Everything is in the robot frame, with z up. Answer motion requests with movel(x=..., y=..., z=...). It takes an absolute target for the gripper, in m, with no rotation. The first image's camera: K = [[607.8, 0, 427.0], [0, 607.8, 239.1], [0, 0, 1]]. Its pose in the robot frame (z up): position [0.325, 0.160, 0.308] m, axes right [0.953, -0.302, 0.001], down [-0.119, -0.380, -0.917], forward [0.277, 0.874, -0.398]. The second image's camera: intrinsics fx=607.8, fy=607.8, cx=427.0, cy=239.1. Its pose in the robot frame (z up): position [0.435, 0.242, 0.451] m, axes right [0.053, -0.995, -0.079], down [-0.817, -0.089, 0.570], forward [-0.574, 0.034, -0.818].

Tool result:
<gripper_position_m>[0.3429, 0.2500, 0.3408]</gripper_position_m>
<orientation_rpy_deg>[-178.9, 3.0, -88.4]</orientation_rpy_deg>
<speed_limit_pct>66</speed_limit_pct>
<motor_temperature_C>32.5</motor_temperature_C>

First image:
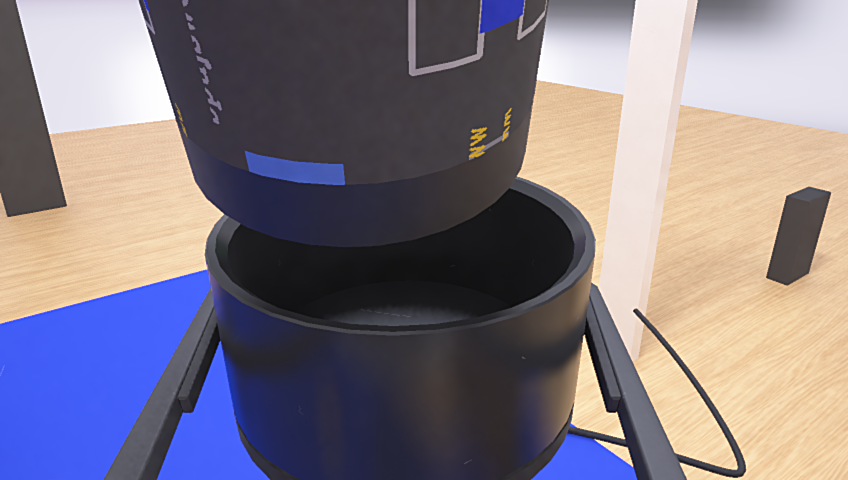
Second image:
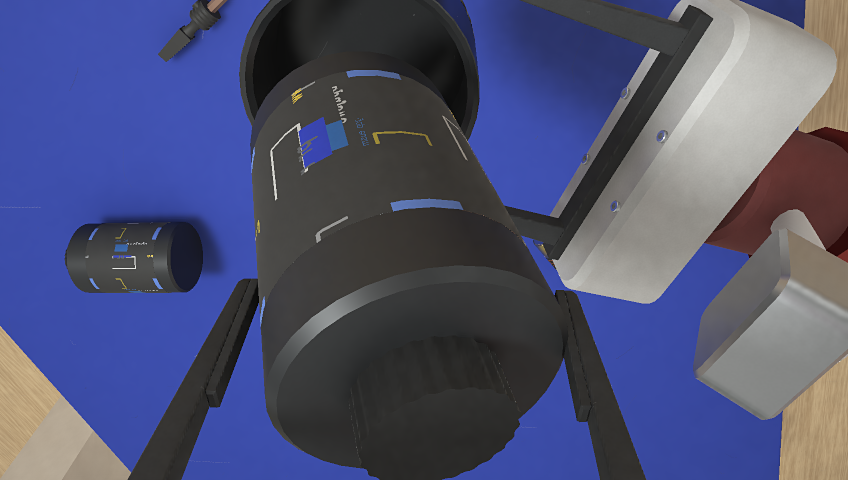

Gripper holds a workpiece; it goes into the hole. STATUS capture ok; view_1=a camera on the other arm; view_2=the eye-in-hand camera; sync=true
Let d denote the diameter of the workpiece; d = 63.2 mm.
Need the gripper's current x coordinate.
0.3429

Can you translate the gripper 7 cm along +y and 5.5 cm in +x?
movel(x=0.3979, y=0.3200, z=0.3408)
